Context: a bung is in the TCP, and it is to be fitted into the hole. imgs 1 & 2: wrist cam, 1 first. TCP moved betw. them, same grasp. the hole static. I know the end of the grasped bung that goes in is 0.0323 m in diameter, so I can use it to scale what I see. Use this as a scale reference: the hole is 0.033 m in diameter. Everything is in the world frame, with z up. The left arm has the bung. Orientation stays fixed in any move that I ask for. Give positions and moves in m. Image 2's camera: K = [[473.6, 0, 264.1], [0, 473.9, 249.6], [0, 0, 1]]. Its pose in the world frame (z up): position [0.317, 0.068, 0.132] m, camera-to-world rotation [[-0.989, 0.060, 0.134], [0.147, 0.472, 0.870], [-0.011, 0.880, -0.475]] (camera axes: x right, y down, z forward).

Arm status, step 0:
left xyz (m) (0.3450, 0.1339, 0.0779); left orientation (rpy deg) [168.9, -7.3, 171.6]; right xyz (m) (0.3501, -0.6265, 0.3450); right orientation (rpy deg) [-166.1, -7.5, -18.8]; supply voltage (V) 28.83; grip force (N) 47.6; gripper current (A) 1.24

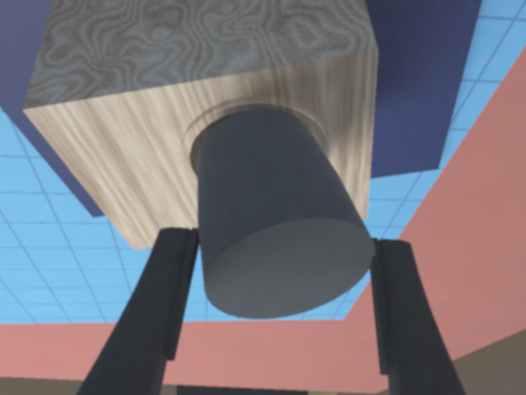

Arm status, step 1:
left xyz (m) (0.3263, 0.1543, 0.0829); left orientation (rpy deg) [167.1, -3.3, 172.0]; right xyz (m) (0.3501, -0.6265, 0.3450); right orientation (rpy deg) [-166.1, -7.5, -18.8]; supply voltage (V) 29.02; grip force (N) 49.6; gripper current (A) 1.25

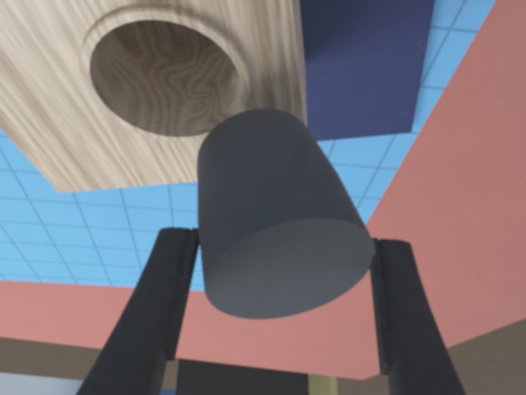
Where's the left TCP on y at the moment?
0.1543

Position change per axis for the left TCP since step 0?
(-0.0187, 0.0204, 0.0050)

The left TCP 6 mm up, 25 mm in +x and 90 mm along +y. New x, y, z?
(0.3513, 0.2443, 0.0889)
